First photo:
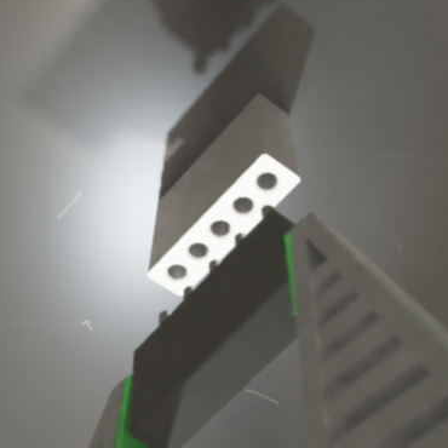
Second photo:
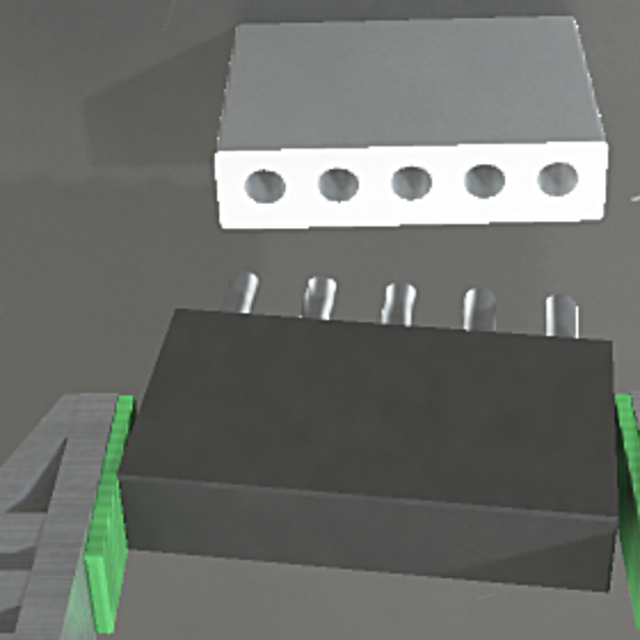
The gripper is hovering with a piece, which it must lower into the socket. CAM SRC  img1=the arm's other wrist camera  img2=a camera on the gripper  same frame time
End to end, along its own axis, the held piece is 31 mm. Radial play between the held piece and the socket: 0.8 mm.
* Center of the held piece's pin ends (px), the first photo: (215, 265)
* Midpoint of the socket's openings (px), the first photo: (220, 229)
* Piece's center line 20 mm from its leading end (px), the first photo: (222, 329)
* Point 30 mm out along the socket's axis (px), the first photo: (219, 326)
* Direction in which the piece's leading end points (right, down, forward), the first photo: [-0.07, -0.43, 0.90]
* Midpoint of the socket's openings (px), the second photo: (411, 186)
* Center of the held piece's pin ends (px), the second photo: (400, 294)
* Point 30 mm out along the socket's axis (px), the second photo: (419, 374)
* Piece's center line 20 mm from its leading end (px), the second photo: (378, 438)
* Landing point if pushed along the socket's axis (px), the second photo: (398, 204)
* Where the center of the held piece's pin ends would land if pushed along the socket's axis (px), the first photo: (215, 219)
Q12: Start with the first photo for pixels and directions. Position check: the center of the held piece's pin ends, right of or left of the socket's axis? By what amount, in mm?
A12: Left, 1 mm
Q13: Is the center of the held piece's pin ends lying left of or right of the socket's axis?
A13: Left
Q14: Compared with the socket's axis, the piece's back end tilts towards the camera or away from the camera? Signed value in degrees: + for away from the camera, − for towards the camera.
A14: -5
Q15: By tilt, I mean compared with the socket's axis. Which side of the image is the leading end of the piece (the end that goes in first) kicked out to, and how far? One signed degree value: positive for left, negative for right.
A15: 4°
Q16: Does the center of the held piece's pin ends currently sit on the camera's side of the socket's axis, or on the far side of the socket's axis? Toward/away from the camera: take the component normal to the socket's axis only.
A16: Camera's side
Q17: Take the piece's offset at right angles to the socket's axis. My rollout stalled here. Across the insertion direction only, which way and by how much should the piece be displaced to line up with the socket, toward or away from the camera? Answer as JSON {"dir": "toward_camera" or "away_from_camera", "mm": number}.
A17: {"dir": "away_from_camera", "mm": 3}
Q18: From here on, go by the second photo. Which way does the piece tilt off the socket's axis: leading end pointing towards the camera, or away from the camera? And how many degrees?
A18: 0°
